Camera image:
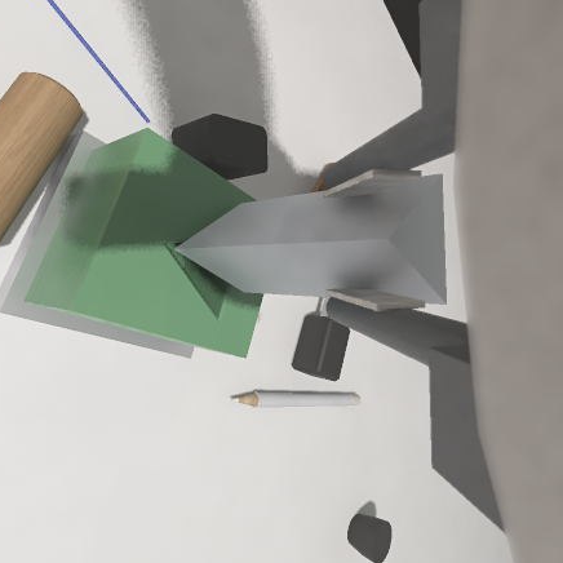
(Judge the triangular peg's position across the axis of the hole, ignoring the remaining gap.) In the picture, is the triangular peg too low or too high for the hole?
It's too high in the picture.

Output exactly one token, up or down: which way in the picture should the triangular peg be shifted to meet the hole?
down

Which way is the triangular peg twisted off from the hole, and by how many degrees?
Counterclockwise, 23°

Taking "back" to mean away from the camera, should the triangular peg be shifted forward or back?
forward
